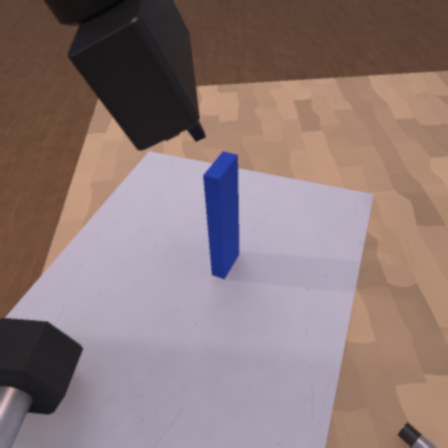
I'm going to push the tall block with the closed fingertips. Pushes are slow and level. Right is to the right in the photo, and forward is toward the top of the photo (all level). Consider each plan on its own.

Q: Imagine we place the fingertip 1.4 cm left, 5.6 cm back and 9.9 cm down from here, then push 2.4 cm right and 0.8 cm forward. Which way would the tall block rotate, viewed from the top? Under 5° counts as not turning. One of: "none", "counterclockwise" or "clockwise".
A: counterclockwise

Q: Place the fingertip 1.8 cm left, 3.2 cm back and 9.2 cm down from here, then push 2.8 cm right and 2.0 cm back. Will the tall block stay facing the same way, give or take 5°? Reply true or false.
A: false

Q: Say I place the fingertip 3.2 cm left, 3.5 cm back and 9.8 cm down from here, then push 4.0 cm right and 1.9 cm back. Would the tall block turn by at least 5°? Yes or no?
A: Yes

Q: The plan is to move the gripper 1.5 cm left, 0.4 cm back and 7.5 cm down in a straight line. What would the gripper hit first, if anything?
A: Nothing

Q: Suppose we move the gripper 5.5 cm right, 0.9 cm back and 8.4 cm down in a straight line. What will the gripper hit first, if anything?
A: The tall block

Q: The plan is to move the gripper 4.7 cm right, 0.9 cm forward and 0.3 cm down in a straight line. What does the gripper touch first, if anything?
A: Nothing
